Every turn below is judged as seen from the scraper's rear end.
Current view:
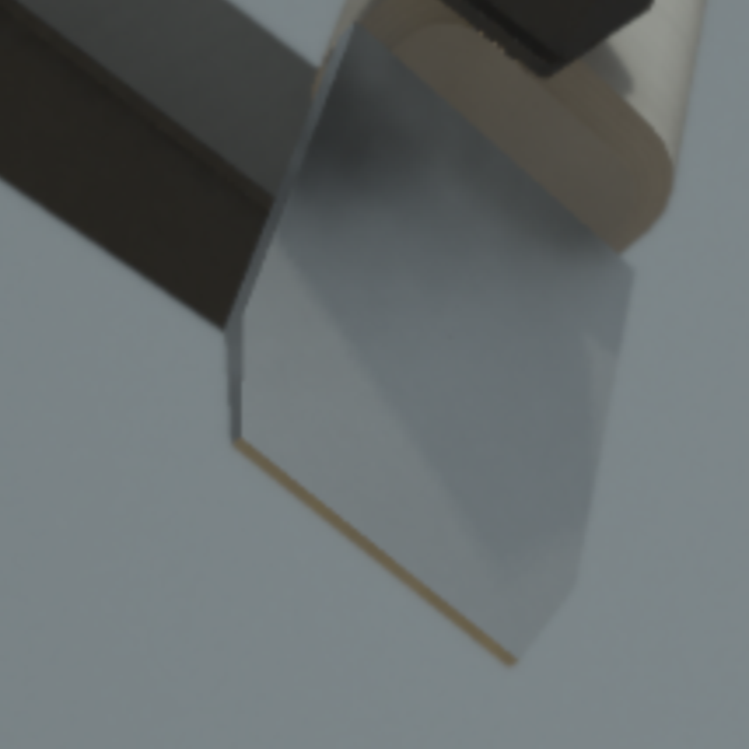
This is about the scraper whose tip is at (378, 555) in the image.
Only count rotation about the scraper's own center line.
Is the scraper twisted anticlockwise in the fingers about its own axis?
yes
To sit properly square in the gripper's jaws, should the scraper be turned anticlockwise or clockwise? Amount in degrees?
clockwise, 15°
